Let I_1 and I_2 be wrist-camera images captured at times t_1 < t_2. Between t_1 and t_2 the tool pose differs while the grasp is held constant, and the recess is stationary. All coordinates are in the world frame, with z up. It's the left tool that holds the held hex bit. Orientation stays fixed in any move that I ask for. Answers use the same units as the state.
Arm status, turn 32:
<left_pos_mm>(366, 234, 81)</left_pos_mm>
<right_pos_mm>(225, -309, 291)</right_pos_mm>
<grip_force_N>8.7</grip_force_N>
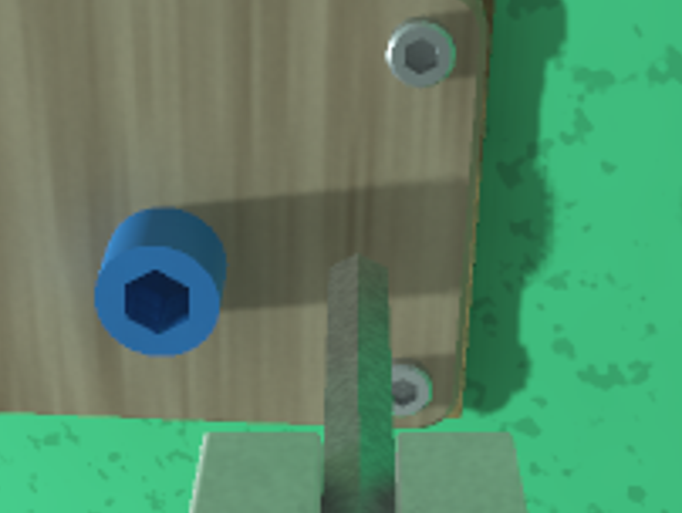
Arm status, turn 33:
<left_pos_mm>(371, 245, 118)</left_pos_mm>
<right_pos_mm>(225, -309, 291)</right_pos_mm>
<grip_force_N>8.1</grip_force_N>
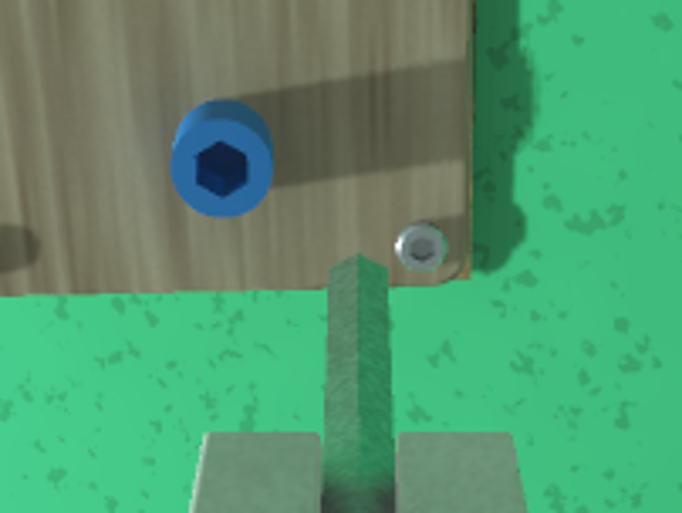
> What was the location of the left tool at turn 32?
(366, 234, 81)
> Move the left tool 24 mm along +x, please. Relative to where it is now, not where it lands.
(24, 0, 0)
